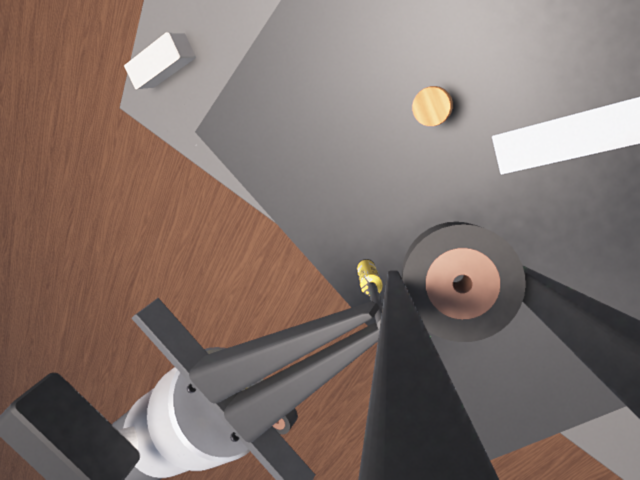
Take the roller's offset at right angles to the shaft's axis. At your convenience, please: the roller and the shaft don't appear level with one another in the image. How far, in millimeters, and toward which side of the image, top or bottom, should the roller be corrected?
Toward the bottom, 19 mm
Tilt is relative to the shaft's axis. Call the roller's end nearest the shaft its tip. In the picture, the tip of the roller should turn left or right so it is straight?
left
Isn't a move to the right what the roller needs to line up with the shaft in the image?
No
